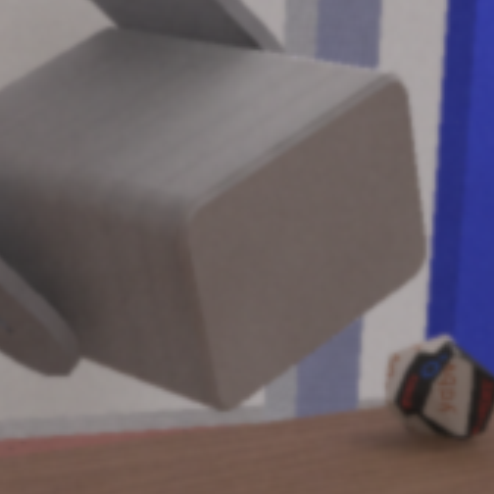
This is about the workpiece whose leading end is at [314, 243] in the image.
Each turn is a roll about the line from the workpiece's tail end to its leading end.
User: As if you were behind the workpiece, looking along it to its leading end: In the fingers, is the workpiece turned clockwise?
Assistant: No
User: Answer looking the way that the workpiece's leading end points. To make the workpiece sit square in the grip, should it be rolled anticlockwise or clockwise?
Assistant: Clockwise
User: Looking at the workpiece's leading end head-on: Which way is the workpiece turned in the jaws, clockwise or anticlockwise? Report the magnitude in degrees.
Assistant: Clockwise, 21°
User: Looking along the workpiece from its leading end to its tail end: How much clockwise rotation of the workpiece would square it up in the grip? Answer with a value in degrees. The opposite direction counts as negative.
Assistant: -21
